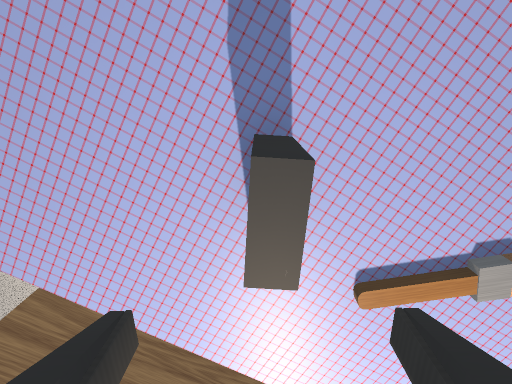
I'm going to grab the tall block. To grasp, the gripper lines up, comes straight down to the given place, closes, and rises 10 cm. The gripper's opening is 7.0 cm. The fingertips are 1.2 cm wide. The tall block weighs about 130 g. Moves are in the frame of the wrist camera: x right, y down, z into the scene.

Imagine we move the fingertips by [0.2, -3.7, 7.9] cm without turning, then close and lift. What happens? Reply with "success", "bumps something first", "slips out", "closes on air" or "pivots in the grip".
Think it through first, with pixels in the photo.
Open fingertips: [201, 192] and [325, 190]
Their height above the table: 5.1 cm
Way in: clear.
The fingers overlap it by 3.3 cm from their tips.
Width at the pads: 2.8 cm
Once gripped, the pads press on it head-on.
Weight: about 130 g
Center of mass: [272, 198], 0.7 cm horizontally from the middle of where it's gripped
The pads can hold that.
Answer: success

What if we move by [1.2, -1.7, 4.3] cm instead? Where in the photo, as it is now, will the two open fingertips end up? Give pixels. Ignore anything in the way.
[207, 238] and [368, 236]

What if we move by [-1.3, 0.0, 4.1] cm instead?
[148, 279] and [313, 277]

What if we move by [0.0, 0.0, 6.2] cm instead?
[190, 265] and [329, 264]

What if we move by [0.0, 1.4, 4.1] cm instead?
[178, 311] and [343, 309]

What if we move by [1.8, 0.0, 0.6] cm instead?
[206, 315] and [442, 313]

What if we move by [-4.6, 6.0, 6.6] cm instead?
[103, 379] and [238, 378]
